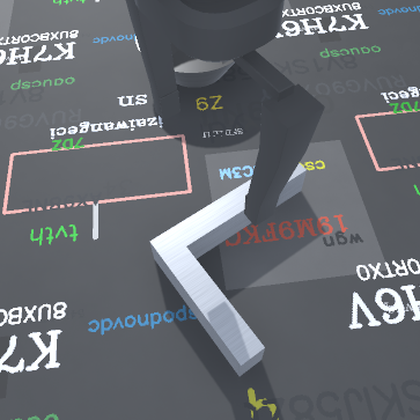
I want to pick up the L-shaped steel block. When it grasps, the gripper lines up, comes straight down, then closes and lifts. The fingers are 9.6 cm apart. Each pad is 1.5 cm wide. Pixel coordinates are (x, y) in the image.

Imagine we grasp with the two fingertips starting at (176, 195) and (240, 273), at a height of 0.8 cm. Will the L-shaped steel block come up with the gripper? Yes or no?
Yes
